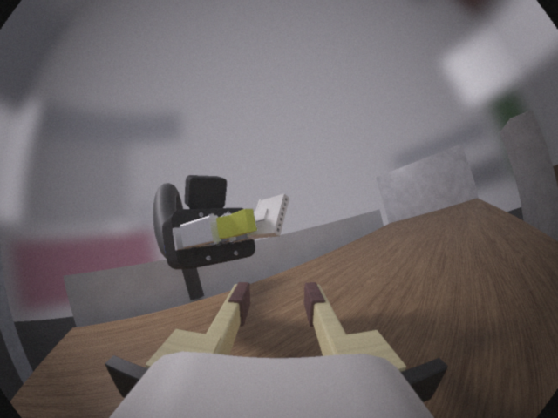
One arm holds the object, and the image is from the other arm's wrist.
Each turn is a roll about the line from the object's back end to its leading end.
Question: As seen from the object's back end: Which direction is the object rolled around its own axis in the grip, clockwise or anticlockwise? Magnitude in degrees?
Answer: Anticlockwise, 31°
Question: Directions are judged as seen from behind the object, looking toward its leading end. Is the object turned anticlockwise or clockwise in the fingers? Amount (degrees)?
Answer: Anticlockwise, 31°
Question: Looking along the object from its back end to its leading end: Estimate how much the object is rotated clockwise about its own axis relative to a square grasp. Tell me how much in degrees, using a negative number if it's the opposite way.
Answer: -31
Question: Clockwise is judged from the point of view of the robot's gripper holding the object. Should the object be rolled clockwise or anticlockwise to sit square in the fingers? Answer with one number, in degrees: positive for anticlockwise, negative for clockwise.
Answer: -31
